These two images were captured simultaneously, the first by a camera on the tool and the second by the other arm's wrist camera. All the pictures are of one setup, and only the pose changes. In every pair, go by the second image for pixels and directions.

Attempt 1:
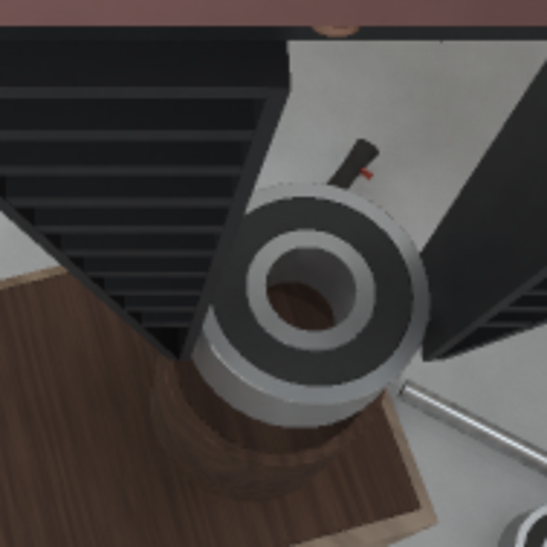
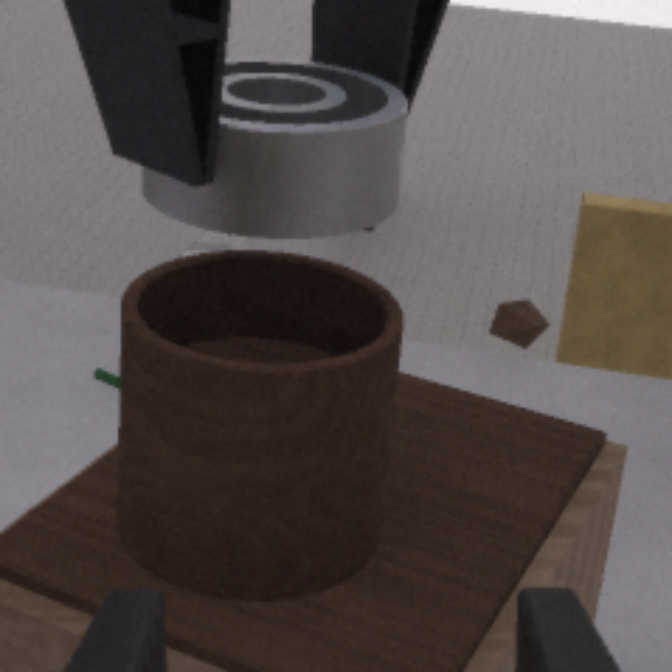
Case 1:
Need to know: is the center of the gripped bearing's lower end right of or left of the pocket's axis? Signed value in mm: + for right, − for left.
0
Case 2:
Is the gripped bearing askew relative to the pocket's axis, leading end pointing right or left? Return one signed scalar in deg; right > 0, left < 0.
0.5
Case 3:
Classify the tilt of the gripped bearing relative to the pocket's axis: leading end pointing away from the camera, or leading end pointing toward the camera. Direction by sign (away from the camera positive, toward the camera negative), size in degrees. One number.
-0.4
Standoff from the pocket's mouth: 19 mm

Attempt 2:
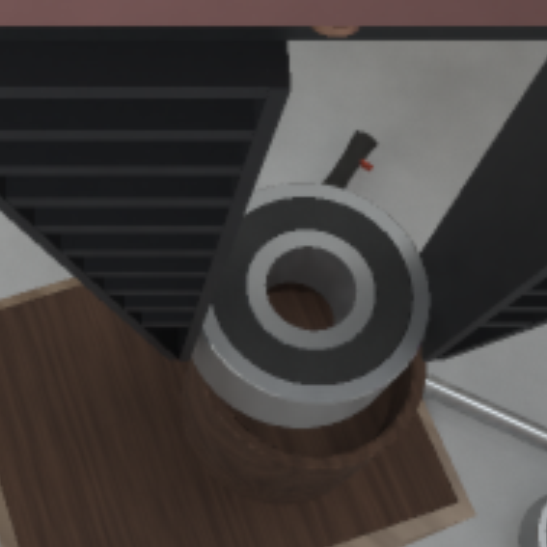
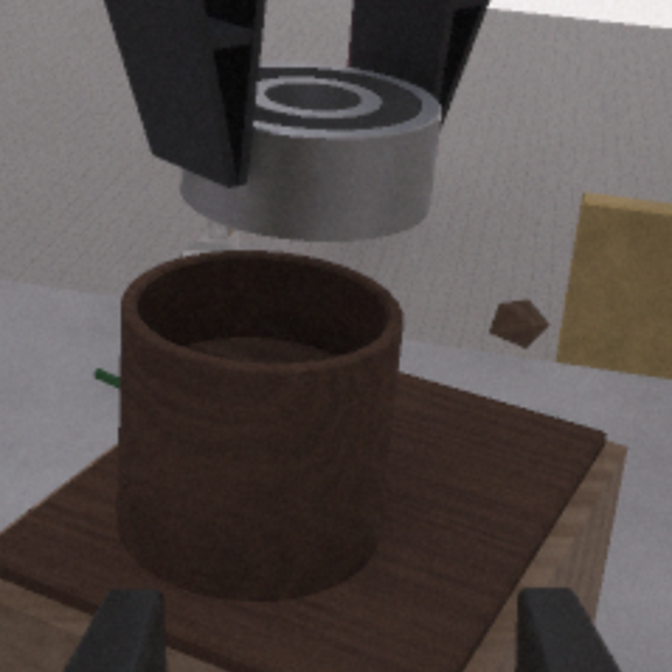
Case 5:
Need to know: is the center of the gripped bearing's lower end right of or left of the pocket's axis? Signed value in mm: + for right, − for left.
5
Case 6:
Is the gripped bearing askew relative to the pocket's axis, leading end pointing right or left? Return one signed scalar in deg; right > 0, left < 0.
0.0
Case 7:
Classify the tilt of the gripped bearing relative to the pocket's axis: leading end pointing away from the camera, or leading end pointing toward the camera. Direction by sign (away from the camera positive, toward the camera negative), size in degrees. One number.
0.0
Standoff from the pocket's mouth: 18 mm

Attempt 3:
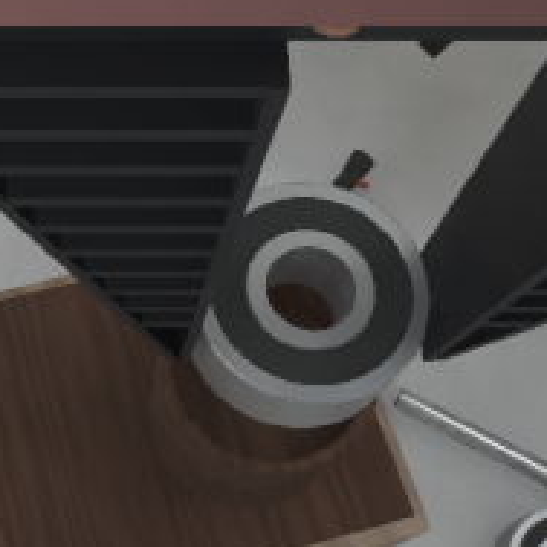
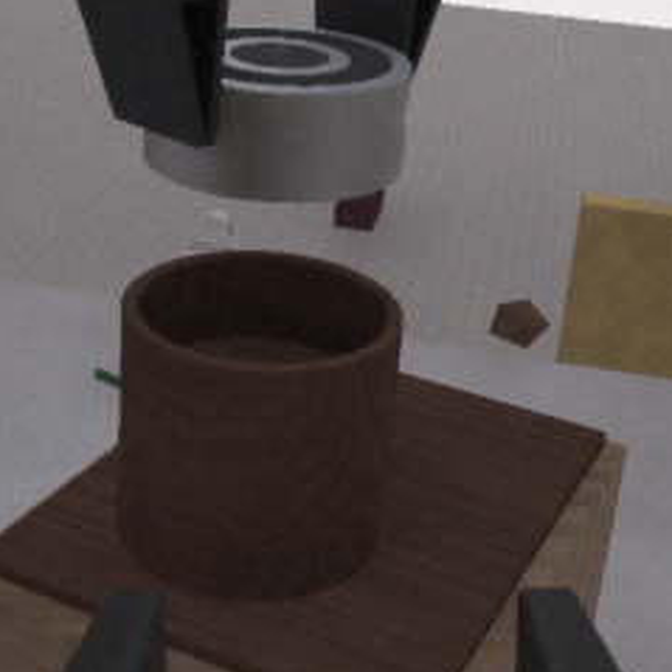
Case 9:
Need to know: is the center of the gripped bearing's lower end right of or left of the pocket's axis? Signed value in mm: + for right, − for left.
0
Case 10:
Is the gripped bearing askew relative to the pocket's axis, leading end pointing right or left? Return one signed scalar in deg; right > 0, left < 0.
0.3
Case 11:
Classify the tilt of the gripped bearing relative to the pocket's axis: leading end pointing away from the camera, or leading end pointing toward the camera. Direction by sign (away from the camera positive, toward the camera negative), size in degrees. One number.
-0.2
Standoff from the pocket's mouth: 25 mm
